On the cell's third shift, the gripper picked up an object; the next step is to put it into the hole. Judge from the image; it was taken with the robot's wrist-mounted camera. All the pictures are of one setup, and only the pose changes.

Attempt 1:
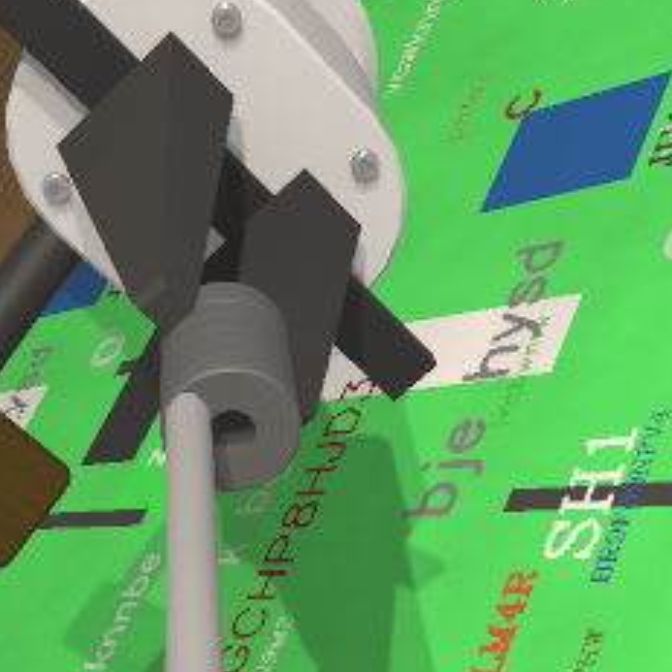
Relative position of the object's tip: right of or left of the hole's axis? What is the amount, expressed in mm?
5 mm left
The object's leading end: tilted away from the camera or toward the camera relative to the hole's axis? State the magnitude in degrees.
0°
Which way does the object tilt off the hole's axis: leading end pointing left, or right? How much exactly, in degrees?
0°

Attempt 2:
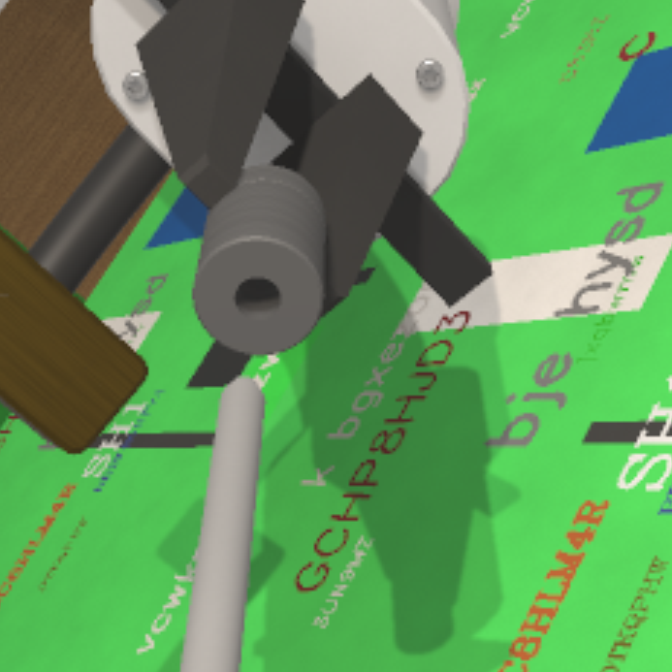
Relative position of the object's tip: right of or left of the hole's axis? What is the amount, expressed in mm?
0 mm
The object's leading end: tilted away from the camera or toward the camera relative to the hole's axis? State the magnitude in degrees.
0°
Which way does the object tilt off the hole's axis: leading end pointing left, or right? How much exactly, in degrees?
0°
